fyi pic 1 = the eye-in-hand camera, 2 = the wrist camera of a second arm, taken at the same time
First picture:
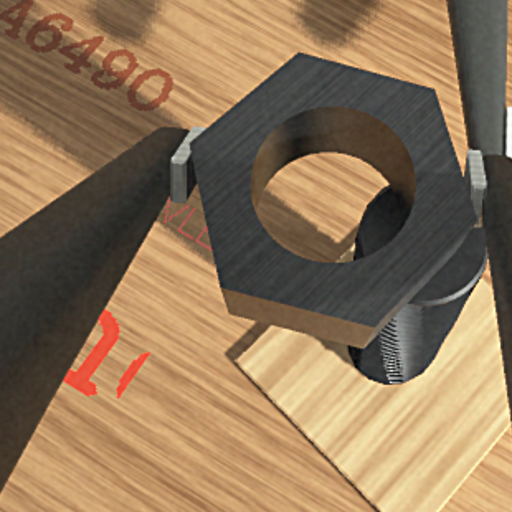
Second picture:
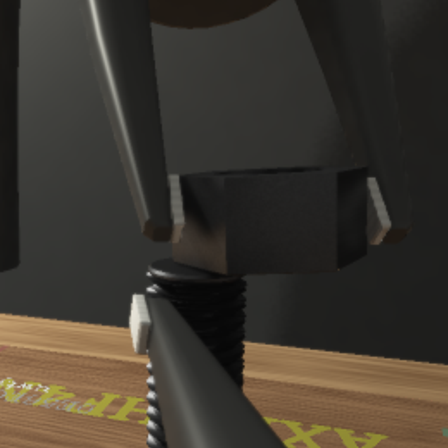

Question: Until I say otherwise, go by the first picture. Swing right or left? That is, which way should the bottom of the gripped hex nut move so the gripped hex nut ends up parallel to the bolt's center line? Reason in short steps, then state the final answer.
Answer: Bottom at (328, 220)
20 mm back along its center line: (334, 182)
If it were straight, that would be at (329, 176)
The difference has a component of 5.8 px right
At about 6.71 px/mm, that's 5.8 / 6.71 = 0.9 mm
Its tail end leans asin(0.9 / 20) = 3° that way, so its bottom points left
Answer: Right
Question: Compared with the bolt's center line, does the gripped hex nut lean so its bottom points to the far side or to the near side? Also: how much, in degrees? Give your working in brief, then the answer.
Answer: Bottom at (328, 220)
20 mm back along its center line: (334, 182)
If it were straight, that would be at (329, 176)
The difference has a component of 5.4 px to the near side
At about 6.26 px/mm, that's 5.4 / 6.26 = 0.9 mm
Its tail end leans asin(0.9 / 20) = 3° that way, so its bottom points to the far side
Answer: Far side, 3°
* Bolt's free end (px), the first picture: (424, 237)
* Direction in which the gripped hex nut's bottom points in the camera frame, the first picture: [-0.15, 0.40, 0.91]
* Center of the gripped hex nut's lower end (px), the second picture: (268, 259)
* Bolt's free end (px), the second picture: (196, 265)
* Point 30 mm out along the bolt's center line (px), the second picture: (199, 136)
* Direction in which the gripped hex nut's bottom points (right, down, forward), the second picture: [0.06, 0.99, 0.16]
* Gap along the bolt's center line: 1.4 mm
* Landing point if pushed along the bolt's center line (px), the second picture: (268, 264)
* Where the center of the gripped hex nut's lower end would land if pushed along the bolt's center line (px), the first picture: (328, 222)
